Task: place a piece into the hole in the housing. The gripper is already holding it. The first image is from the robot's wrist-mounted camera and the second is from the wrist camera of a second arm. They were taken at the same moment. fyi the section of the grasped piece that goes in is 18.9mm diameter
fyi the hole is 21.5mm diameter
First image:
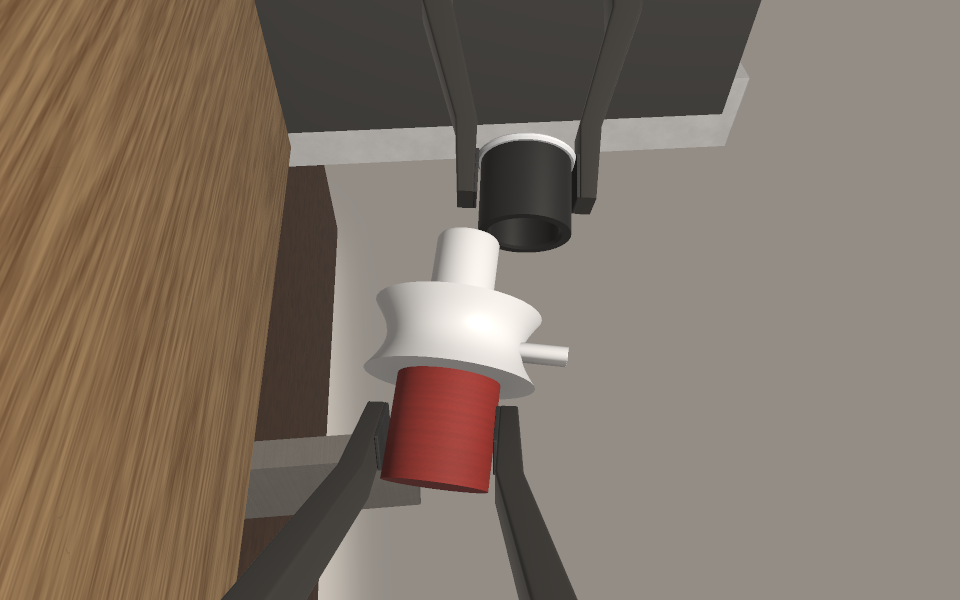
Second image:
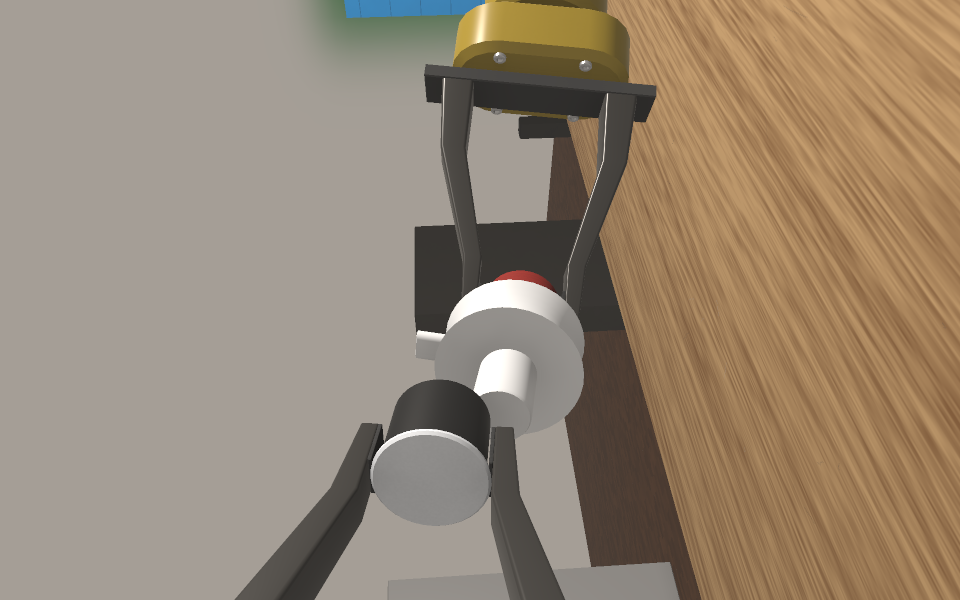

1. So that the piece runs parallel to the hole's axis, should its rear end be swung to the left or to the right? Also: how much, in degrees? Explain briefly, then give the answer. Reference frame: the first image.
Tip at [468, 240]
50 mm back along its center line: [445, 403]
If it were straight, that would be at [460, 404]
The difference has a component of 14.3 px to the left
At about 3.57 px/mm, that's 14.3 / 3.57 = 4.0 mm
Its rear end leans asin(4.0 / 50) = 5° that way, so its tip points to the right
=> Right, 5°
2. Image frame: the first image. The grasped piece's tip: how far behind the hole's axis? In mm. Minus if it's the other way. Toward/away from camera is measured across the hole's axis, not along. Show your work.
The first image: tip at [468, 240], hole at [524, 234]
The second image: tip at [499, 416], hole at [441, 420]
Let g be the gap along the axis, d the offset away from the first image's camera, and s the offset to the right in the first image
s ≈ -16.7 mm
In the first image it looks 2.1 mm out along the axis: 0.91 g + 0.41 d + 0.02 s = 2.1
In the second image it looks 4.1 mm out along the axis: 0.6 g - 0.79 d - 0.12 s = 4.1
Solving: g = 2.9 mm, d = -0.5 mm
=> -0.5
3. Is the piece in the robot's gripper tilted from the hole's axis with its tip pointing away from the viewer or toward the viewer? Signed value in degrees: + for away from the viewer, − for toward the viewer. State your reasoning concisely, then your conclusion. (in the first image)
Tip at [468, 240]
50 mm back along its center line: [445, 403]
If it were straight, that would be at [460, 404]
The difference has a component of 0.3 px toward the viewer
At about 0.66 px/mm, that's 0.3 / 0.66 = 0.5 mm
Its rear end leans asin(0.5 / 50) = 1° that way, so its tip points away from the viewer
=> 1
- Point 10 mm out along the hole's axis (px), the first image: [523, 265]
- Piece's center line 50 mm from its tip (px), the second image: [516, 333]
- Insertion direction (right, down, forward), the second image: [-0.06, 0.44, -0.89]
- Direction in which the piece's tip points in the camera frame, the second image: [-0.14, 0.45, -0.88]
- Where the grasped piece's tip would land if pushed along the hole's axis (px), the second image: [499, 422]
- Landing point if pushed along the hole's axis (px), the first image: [469, 231]
